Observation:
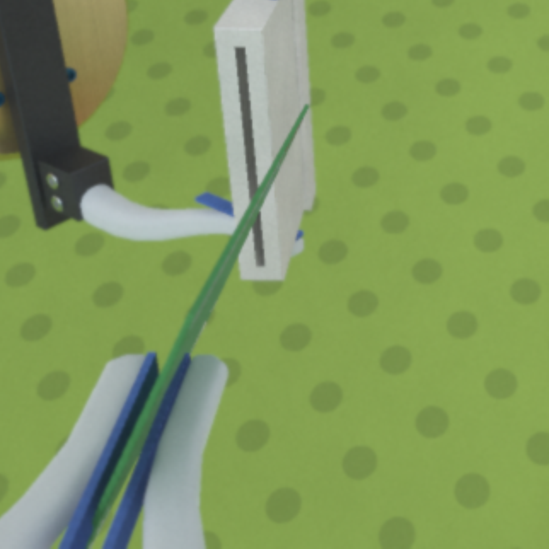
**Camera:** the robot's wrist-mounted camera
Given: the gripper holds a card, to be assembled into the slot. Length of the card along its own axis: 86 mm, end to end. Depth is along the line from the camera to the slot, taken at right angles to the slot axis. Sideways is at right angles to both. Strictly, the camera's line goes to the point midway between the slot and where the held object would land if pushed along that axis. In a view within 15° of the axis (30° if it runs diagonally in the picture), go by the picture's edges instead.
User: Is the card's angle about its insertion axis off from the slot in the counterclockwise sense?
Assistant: No.
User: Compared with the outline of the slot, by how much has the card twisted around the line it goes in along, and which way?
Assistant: Clockwise, 26°.
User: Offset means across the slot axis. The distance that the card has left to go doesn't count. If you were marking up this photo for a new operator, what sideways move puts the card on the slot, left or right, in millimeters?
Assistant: Left, 4.9 mm
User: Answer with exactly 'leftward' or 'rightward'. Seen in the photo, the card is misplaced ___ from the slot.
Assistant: rightward
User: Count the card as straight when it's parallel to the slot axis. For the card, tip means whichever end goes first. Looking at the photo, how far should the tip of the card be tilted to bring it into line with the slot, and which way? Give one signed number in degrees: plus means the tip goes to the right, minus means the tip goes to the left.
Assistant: -3°
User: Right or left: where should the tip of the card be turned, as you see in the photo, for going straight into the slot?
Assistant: left
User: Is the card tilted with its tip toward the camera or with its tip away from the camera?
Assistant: It's tilted 7° with its tip away from the camera.
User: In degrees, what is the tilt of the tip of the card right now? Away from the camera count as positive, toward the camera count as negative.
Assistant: +7°
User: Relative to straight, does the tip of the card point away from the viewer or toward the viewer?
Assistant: away
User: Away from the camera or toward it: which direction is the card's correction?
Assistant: Toward the camera.
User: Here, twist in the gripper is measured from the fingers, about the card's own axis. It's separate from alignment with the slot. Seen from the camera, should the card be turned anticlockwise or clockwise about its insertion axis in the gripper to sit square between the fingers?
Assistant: Anticlockwise
